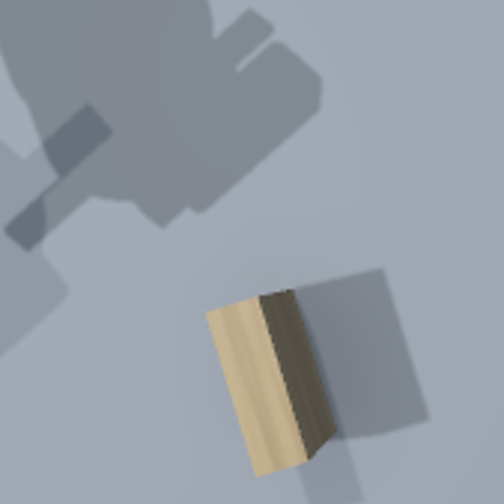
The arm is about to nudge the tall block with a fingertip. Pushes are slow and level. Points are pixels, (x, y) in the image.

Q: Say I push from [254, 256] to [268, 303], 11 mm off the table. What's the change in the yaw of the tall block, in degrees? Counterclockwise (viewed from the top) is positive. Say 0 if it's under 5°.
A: 0
